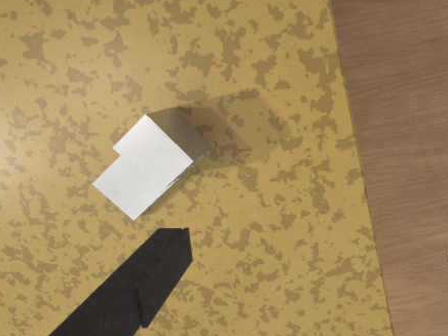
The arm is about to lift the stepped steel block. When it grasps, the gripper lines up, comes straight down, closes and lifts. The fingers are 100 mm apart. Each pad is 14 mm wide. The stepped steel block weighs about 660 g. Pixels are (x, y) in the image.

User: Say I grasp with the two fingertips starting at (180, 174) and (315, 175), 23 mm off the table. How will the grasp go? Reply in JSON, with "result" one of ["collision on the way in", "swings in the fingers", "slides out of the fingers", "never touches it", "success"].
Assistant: {"result": "collision on the way in"}
